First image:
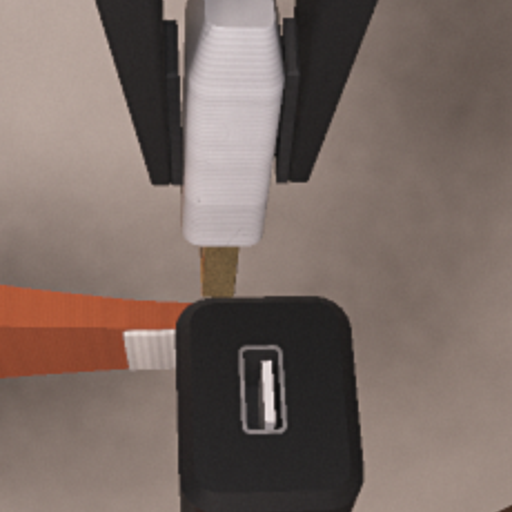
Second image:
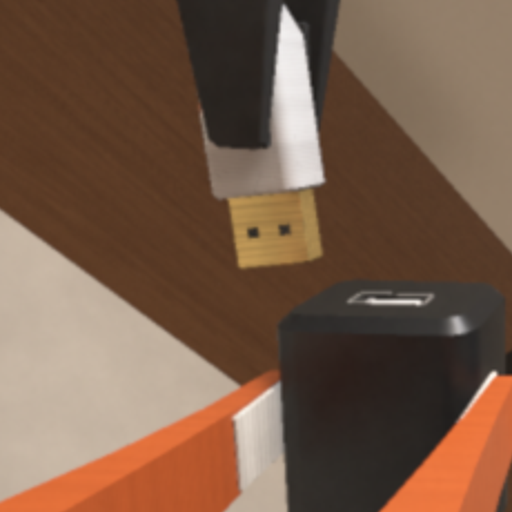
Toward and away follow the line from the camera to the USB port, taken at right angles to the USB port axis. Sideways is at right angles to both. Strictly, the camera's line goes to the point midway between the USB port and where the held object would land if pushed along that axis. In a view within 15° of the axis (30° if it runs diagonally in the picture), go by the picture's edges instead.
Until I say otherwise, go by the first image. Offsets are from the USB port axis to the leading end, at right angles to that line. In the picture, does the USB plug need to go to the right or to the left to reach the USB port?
It needs to go to the right.

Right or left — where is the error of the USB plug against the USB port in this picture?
Left

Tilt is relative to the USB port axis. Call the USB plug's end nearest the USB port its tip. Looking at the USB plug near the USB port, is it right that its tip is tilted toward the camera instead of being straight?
Yes

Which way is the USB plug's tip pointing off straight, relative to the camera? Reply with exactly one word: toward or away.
toward

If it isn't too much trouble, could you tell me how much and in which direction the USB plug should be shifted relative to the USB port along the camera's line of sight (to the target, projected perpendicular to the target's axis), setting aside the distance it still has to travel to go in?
15.2 mm toward the camera

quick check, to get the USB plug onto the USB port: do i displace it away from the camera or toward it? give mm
toward the camera, 15.2 mm

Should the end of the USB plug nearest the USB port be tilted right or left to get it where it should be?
right

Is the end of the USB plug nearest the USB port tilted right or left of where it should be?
left

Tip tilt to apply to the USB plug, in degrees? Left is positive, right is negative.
-2°
